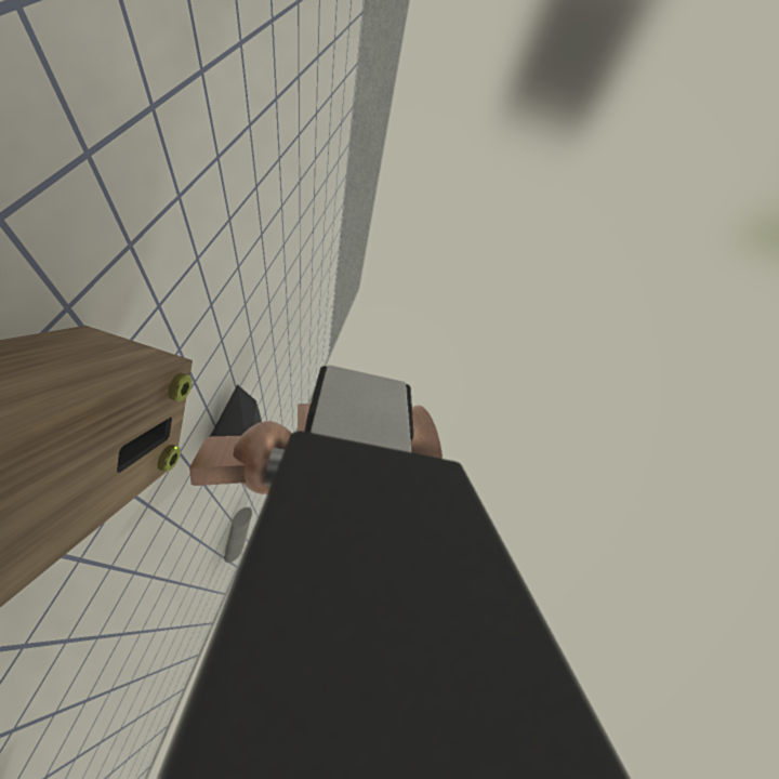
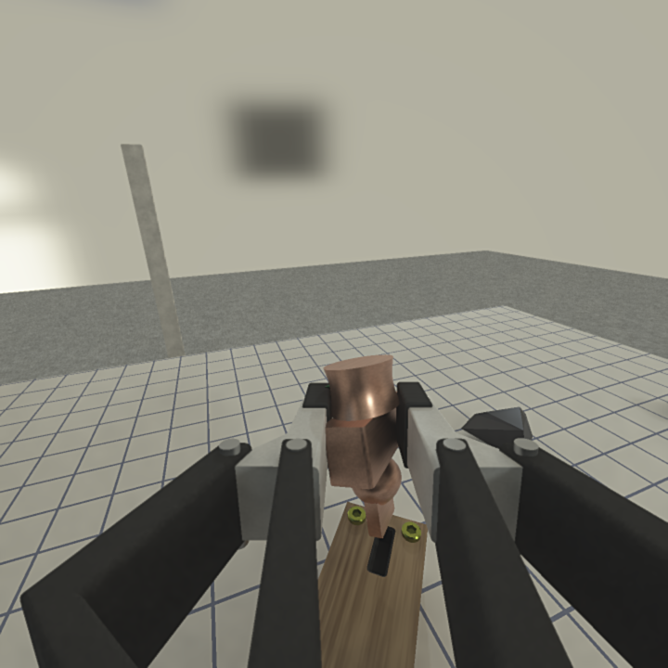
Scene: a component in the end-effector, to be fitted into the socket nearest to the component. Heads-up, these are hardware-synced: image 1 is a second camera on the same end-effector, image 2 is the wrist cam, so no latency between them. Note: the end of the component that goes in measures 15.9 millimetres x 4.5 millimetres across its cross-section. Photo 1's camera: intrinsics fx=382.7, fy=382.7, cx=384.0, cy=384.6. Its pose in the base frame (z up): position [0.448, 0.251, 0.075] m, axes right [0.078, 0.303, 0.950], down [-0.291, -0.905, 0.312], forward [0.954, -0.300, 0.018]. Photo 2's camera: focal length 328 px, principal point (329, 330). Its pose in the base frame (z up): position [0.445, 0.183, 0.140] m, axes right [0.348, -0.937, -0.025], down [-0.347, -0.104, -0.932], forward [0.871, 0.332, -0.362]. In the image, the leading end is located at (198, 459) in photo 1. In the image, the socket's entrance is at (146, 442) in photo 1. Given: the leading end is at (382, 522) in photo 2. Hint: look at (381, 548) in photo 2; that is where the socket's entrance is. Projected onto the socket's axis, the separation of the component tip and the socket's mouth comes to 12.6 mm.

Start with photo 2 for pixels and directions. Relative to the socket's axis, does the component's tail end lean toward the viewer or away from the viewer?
away
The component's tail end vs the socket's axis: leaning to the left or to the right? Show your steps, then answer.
Leading end at (382, 522)
50 mm back along its center line: (360, 373)
If it were straight, that would be at (388, 392)
The difference has a component of 31.4 px to the left
At about 3.32 px/mm, that's 31.4 / 3.32 = 9.5 mm
Its tail end leans asin(9.5 / 50) = 11° that way, so its leading end points to the right
So: left
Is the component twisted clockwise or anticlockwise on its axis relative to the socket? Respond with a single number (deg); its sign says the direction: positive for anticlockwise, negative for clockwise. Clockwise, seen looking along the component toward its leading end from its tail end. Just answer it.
-3
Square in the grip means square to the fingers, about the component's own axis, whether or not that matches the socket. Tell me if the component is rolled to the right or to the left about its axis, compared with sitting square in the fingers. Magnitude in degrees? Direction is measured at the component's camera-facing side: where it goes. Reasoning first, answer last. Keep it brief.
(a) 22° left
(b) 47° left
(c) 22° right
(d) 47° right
Across its leading end, its midline runs from (376, 521) to (388, 523)
Square in the fingers, that would run from (376, 523) to (389, 521)
So it's rolled about 22° to the left
So: a
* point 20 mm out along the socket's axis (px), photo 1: (229, 469)
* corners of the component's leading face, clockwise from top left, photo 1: (205, 437), (206, 453), (191, 485), (189, 467)
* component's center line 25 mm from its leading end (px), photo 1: (309, 454)
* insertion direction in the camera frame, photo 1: [-0.95, -0.31, -0.02]
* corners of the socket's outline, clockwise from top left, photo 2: (379, 525), (393, 529), (384, 575), (368, 569)
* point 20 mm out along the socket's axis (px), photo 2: (383, 505)
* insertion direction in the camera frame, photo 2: [0.02, 0.93, 0.36]
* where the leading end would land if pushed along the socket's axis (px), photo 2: (381, 548)
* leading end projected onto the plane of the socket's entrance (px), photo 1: (146, 442)
